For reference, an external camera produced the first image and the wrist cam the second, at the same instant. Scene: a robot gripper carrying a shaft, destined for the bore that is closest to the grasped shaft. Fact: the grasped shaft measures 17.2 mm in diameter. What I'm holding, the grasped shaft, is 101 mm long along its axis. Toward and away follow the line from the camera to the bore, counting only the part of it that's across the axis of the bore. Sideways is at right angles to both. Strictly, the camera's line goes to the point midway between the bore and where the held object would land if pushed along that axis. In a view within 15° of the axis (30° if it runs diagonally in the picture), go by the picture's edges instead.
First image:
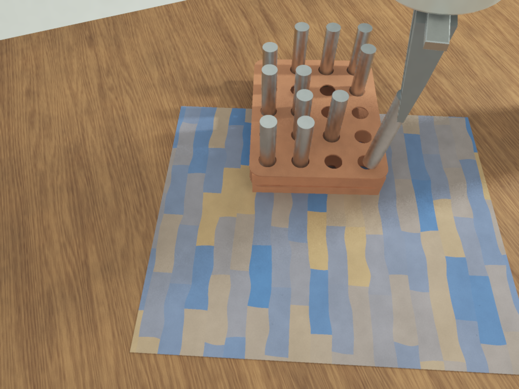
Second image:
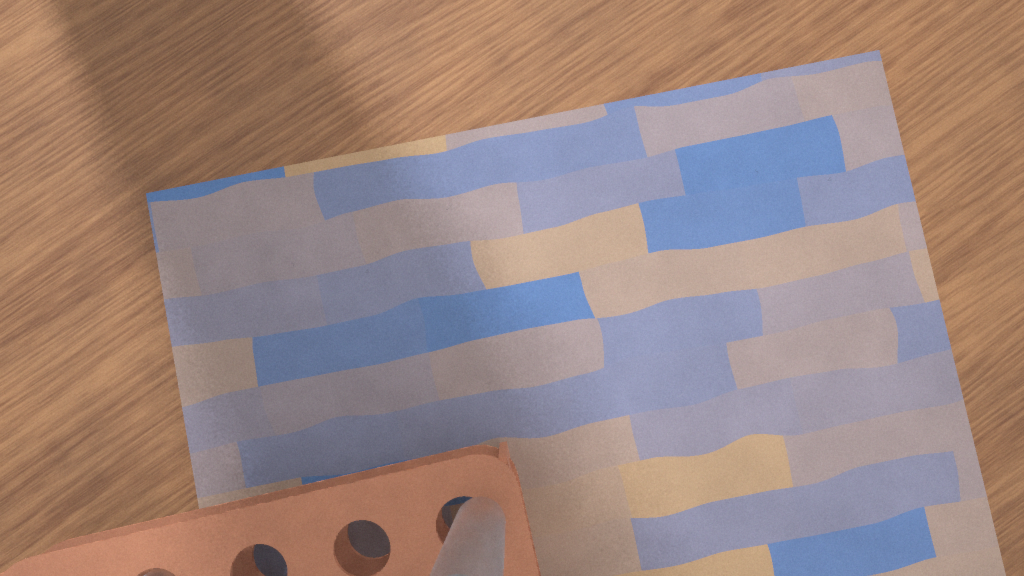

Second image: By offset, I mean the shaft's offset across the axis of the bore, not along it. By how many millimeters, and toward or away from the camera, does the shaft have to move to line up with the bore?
4.1 mm away from the camera.
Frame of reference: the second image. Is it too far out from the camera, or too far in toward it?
Too far in toward the camera, 4.1 mm.
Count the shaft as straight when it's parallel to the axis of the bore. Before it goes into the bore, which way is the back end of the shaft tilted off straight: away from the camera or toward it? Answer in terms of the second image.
The back end is tilted 4.5° toward the camera.
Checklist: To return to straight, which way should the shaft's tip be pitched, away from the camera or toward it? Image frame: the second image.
The tip should be pitched 4.5° toward the camera.
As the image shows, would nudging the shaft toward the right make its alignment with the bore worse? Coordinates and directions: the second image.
Yes
